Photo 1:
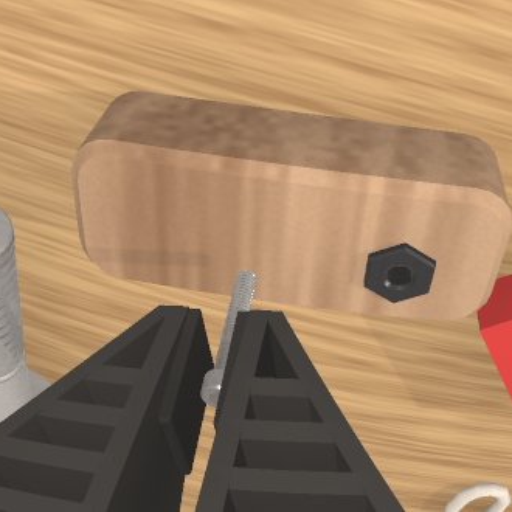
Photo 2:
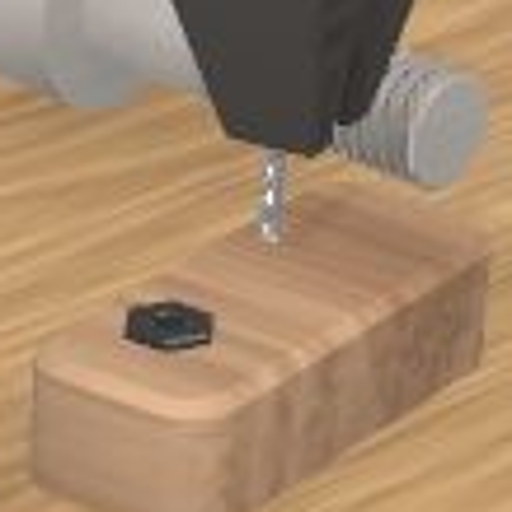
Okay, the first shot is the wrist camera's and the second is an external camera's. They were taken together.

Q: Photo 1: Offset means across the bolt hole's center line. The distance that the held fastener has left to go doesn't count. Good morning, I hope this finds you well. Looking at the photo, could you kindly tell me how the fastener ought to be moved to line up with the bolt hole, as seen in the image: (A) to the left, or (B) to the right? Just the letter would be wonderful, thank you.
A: B
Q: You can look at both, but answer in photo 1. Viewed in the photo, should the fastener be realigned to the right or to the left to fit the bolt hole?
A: Right
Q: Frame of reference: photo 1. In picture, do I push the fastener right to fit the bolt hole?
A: Yes
